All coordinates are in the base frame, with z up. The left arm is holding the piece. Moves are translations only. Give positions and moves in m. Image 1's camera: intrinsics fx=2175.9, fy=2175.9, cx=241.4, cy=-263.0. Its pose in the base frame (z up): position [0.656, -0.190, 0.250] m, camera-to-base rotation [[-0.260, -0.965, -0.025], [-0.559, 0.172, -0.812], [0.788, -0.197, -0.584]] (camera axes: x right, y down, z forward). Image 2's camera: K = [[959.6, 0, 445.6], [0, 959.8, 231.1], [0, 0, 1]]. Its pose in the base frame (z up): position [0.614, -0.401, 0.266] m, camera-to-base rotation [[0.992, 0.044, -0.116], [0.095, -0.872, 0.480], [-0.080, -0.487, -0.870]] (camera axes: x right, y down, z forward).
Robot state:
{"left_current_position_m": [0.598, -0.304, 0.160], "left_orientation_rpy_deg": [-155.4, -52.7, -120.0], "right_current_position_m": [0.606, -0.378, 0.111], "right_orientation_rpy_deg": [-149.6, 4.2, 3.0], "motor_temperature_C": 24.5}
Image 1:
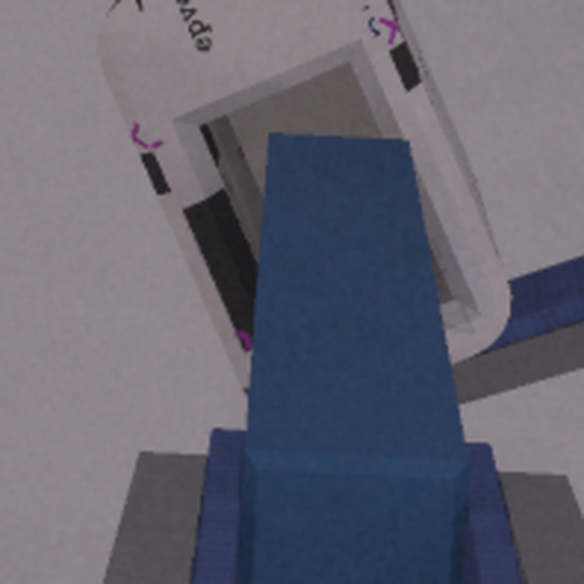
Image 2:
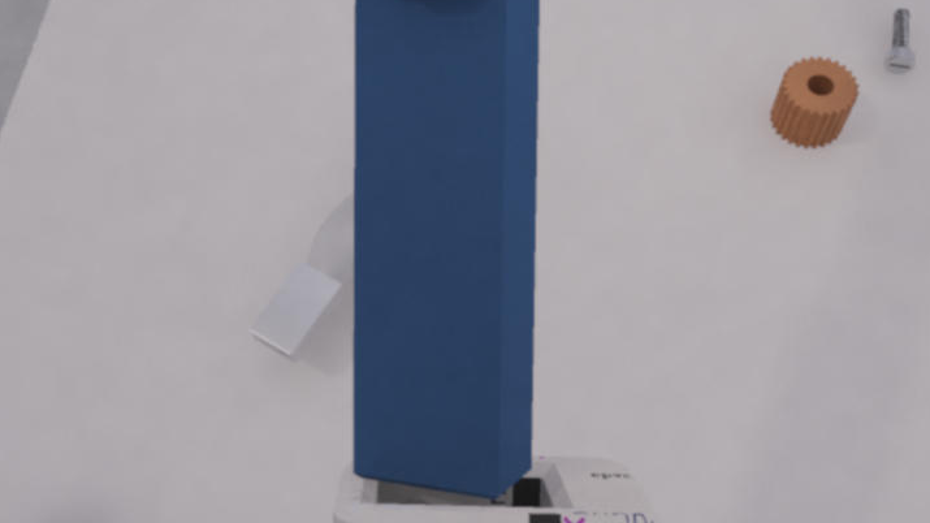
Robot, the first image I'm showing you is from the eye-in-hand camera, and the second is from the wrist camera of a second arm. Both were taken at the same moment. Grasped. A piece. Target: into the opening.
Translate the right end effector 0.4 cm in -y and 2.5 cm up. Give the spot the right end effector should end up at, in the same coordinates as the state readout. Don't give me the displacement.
[0.606, -0.382, 0.136]
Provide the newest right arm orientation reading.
[-149.6, 4.2, 3.0]
